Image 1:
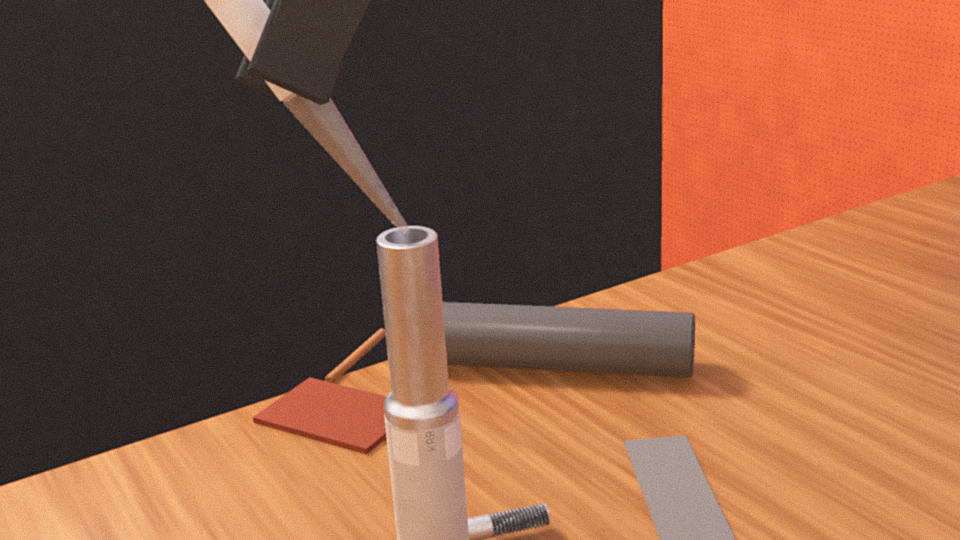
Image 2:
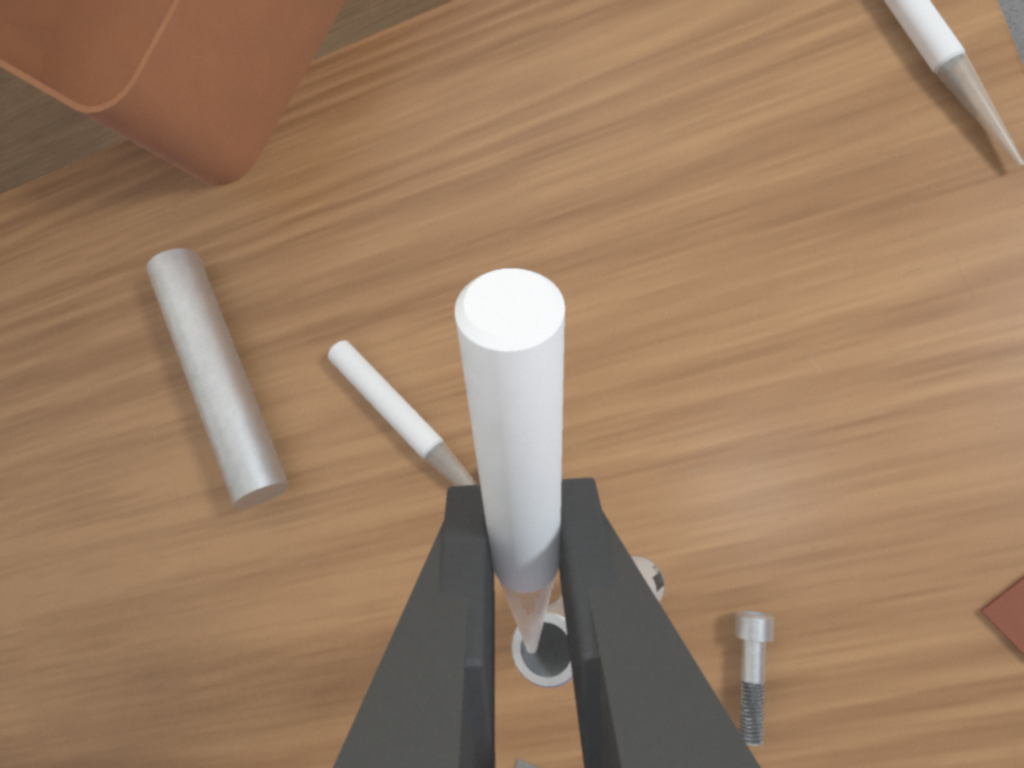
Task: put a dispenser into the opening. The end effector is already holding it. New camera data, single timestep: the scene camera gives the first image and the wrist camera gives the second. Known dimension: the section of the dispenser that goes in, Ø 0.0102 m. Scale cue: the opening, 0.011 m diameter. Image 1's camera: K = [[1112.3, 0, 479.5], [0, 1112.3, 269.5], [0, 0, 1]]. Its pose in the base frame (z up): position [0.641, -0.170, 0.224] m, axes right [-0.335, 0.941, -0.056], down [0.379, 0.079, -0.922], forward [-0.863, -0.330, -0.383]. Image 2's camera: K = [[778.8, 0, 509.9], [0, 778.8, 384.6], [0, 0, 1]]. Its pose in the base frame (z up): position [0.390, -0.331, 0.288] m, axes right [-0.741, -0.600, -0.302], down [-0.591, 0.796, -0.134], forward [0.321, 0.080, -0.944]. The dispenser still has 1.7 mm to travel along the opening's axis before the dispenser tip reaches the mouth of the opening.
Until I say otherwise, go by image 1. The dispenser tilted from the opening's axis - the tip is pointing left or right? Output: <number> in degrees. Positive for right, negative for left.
31
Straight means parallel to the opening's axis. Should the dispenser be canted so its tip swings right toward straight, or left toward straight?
Left
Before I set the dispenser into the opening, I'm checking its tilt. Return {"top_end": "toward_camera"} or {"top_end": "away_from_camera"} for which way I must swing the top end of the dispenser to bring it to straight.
{"top_end": "toward_camera"}
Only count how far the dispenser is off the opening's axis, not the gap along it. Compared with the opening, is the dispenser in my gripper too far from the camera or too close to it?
It's too close to the camera.
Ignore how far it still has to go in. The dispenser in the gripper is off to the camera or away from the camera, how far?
To the camera, 3 mm.
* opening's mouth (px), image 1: (406, 236)
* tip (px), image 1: (407, 233)
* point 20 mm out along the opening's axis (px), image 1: (400, 159)
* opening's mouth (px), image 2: (545, 649)
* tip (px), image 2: (531, 648)
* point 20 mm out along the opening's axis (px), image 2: (517, 670)
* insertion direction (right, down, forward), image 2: [0.30, 0.13, 0.94]
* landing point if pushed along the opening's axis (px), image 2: (533, 646)
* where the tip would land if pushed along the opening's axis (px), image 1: (407, 239)
